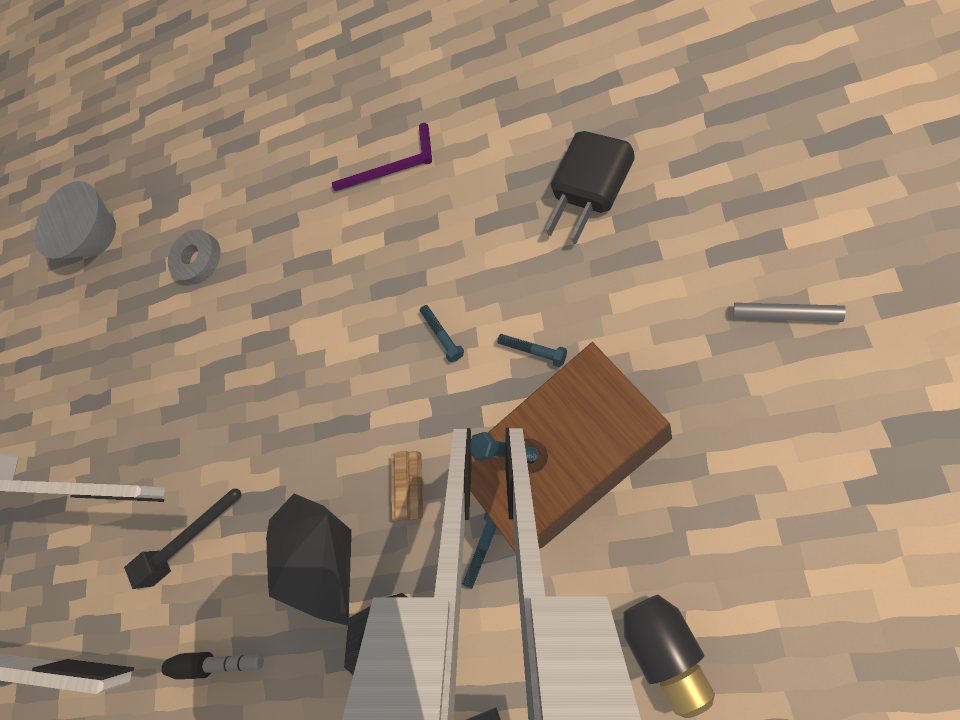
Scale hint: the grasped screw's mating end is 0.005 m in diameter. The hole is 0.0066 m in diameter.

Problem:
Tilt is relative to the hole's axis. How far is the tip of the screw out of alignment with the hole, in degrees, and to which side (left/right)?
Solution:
18 degrees, right
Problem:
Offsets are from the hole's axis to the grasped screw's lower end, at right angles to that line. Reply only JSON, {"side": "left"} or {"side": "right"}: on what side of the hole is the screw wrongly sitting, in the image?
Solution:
{"side": "right"}
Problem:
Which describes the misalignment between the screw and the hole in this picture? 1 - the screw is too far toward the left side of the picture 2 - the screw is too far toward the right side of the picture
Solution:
2
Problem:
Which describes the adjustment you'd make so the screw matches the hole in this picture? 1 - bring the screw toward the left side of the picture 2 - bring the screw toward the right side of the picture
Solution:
1
